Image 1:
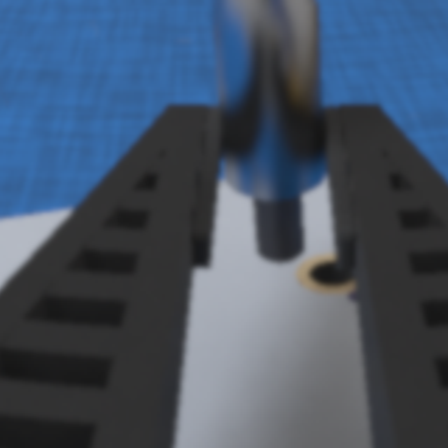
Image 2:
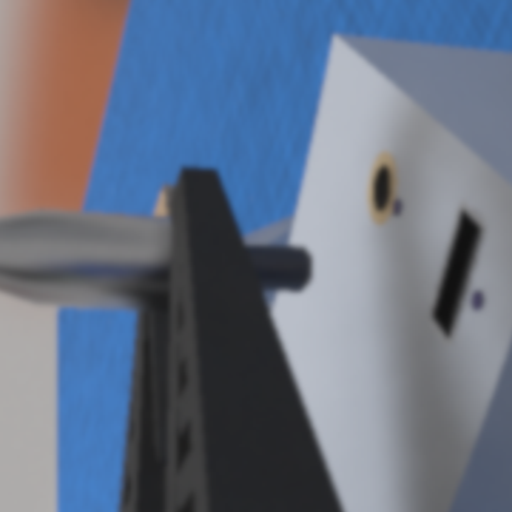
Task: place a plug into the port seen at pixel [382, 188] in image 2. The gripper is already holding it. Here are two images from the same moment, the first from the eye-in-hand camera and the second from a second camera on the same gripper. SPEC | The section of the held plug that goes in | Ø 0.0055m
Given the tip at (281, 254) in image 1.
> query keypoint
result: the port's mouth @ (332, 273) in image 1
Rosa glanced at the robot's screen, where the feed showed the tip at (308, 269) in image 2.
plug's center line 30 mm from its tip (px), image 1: (265, 16)
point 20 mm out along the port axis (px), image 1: (336, 137)
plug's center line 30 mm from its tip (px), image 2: (47, 257)
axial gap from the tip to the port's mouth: 9 mm
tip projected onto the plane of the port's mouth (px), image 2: (376, 271)
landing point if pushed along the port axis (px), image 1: (281, 311)
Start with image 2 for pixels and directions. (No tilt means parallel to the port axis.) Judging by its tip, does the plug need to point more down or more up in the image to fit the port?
down
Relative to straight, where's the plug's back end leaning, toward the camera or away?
It's leaning away from the camera.
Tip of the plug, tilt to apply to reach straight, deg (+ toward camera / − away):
-2.5°
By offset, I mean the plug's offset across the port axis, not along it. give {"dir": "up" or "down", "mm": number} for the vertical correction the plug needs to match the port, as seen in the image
{"dir": "up", "mm": 10}
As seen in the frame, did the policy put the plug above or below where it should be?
Below
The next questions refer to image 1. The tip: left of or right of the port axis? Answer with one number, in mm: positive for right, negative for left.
-6
